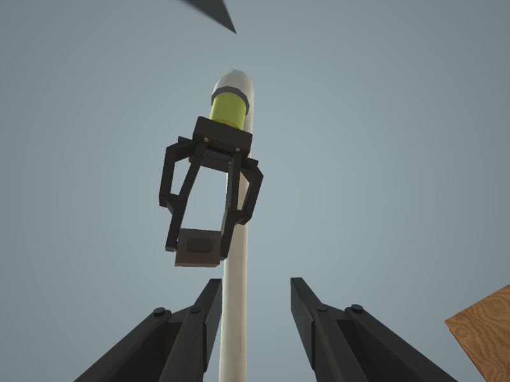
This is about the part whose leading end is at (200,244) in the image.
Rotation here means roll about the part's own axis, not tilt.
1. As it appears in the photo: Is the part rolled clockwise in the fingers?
no
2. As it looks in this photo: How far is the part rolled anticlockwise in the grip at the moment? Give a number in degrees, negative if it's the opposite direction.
8
